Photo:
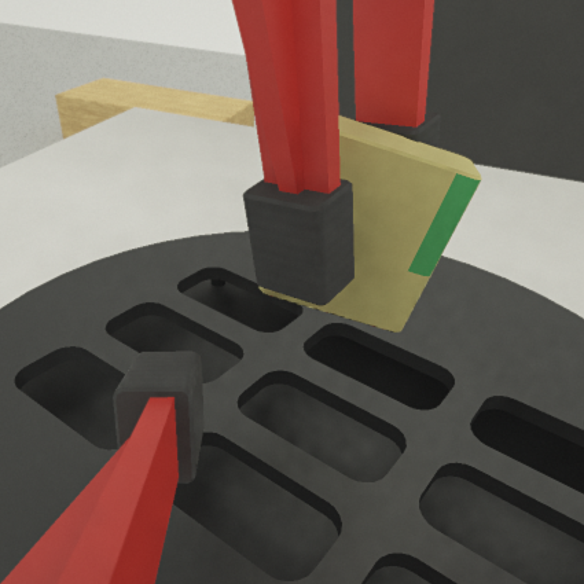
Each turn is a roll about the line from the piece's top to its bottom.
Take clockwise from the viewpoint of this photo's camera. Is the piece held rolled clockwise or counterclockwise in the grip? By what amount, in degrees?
Counterclockwise, 29°
